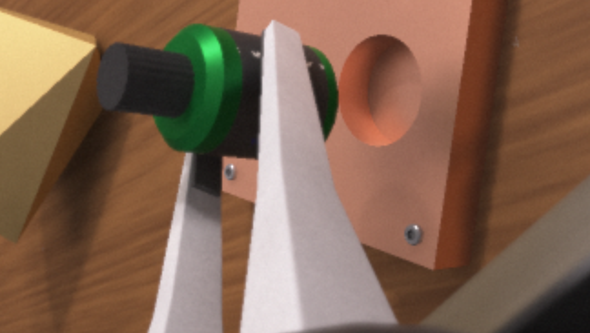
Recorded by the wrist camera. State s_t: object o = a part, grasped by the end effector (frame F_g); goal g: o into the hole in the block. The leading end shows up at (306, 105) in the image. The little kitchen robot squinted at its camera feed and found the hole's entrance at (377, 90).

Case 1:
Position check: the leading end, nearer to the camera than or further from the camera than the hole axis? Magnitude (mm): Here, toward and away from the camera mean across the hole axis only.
4.2 mm nearer

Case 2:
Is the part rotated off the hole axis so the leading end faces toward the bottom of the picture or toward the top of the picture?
down

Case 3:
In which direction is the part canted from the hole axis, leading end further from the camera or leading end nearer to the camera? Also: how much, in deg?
4.1 degrees nearer

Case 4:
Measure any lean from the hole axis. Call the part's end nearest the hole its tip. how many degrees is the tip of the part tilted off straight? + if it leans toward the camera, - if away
+4.1°
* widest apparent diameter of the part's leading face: 95 px
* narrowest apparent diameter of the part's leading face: 60 px
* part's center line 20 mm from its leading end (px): (217, 91)
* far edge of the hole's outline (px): (338, 88)
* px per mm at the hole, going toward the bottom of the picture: 4.8
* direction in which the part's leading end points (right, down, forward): [0.81, 0.12, 0.58]
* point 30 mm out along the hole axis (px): (268, 82)
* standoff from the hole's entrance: 23.9 mm
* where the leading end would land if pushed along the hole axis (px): (392, 109)
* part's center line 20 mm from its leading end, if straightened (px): (221, 101)
